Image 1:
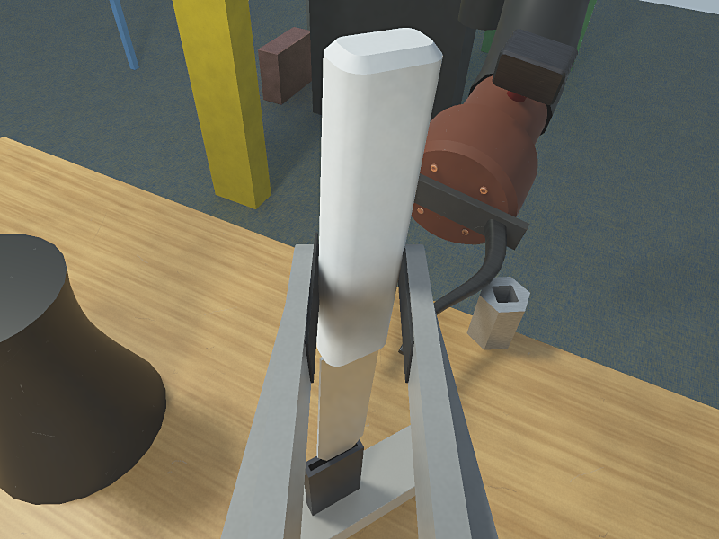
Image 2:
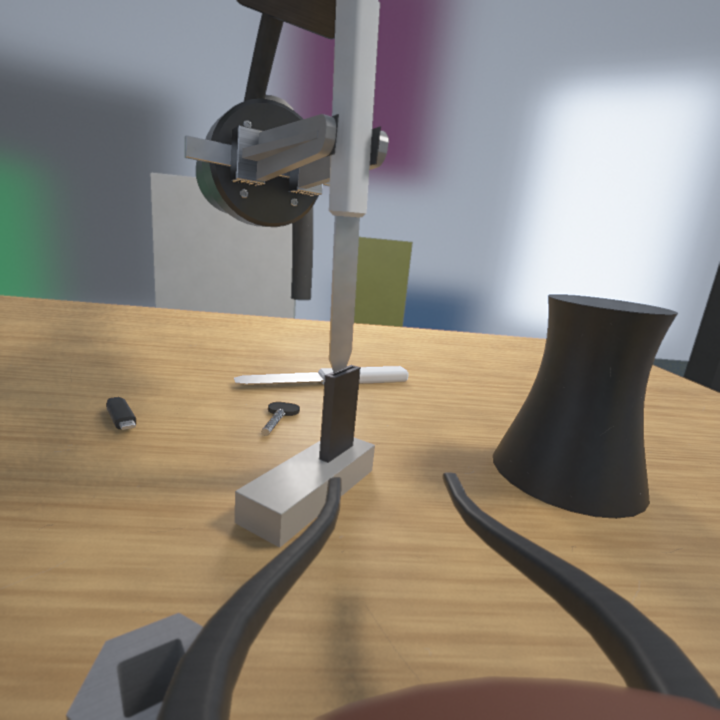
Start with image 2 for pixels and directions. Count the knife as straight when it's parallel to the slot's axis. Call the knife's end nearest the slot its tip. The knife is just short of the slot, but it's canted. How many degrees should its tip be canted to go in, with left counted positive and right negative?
+1.8°

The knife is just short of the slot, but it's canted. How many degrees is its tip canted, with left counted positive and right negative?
-1.8°

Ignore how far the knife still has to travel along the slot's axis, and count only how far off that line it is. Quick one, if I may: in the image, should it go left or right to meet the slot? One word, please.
right

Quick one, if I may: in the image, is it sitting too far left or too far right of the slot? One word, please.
left

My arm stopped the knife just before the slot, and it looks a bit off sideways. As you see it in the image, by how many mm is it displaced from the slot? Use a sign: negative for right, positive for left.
+2 mm

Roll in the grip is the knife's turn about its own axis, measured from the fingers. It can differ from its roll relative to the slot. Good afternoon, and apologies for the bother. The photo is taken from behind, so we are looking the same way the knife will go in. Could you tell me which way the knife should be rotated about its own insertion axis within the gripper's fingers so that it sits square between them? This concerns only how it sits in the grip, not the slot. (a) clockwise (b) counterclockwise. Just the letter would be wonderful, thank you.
a

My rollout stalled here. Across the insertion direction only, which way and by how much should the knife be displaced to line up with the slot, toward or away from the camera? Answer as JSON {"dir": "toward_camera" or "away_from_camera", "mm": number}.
{"dir": "away_from_camera", "mm": 2}

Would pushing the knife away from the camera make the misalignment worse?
No

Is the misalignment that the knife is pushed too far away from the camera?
No
